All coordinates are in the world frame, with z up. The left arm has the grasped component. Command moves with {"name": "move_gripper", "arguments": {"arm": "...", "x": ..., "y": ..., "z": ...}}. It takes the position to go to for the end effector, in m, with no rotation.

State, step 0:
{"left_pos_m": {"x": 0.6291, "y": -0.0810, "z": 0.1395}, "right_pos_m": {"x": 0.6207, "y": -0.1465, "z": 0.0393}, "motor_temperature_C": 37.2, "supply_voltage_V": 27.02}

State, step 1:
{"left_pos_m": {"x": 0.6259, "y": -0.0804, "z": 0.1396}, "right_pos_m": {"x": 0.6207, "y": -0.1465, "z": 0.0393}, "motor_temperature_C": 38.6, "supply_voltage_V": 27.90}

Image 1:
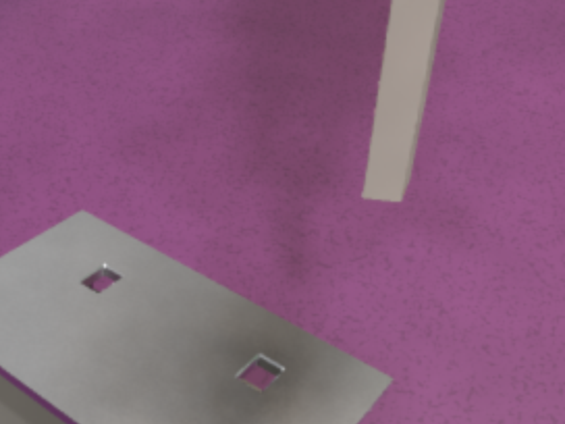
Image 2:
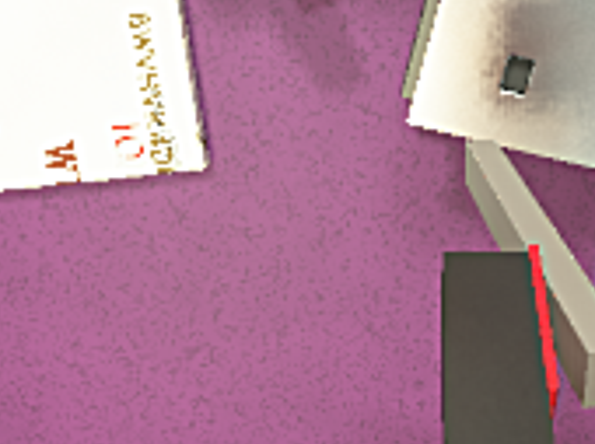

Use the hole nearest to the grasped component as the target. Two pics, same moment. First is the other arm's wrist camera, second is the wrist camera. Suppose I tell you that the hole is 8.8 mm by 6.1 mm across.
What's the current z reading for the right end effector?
0.0393
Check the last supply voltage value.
27.90 V
